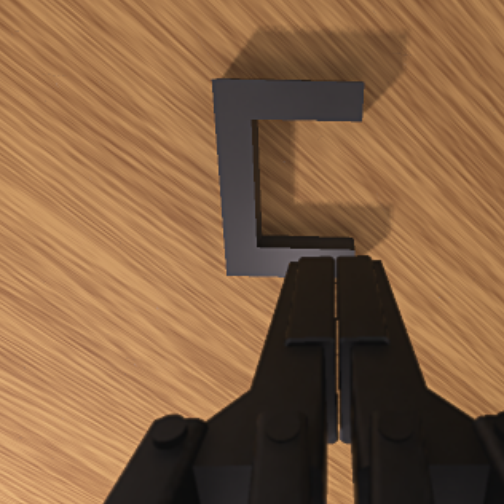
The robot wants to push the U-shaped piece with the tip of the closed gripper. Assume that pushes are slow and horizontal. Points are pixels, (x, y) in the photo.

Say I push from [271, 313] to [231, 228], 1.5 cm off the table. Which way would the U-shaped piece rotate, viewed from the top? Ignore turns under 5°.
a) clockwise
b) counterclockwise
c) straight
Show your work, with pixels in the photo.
In the photo, it goes mostly up.
The center of mass is at [274, 183].
The push's line passes left of the center of mass.
Pushing up, left of the center of mass, turns it clockwise.
Answer: a
